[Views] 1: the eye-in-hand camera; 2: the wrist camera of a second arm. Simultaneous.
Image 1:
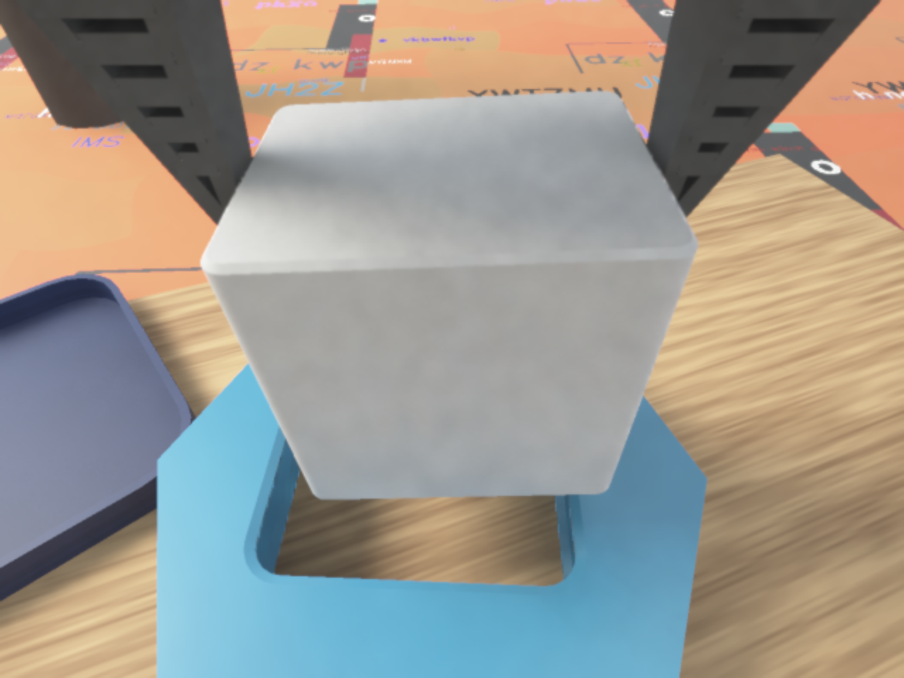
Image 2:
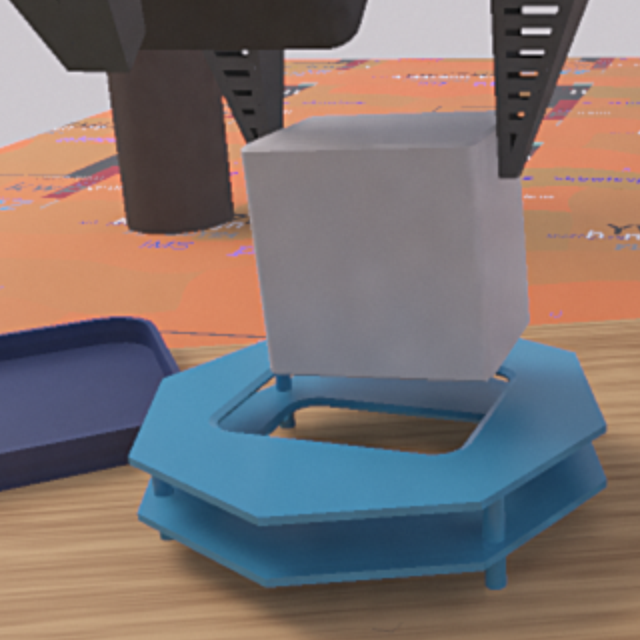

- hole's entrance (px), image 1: (421, 460)
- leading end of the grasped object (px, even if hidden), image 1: (458, 404)
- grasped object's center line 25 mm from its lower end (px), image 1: (454, 326)
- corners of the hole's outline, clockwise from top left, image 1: (303, 369), (554, 376), (580, 585), (245, 572)
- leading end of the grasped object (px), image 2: (404, 347)
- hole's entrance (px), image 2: (367, 396)
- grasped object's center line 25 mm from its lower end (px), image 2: (395, 256)
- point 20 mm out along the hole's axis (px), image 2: (362, 325)
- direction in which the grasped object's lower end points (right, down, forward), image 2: [0.08, 0.95, 0.31]
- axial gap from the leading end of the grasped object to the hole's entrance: 12 mm
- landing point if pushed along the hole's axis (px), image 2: (407, 387)
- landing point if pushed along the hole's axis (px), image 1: (457, 433)
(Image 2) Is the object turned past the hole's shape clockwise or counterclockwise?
counterclockwise
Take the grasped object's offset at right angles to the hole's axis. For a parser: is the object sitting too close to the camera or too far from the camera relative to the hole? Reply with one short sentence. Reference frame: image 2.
It is too far from the camera.
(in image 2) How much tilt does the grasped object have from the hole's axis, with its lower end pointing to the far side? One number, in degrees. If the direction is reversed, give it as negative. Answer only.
-1
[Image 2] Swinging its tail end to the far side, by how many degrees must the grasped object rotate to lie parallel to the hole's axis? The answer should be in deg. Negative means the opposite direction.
-1
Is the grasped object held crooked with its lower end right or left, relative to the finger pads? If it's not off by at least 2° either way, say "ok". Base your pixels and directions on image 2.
right
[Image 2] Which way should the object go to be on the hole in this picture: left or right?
left
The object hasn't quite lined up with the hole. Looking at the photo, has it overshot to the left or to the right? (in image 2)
It has overshot to the right.
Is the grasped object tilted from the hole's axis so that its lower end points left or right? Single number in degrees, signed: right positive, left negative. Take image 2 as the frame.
2
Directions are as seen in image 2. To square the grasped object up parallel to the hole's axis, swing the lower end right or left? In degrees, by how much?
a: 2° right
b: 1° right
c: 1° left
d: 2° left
d
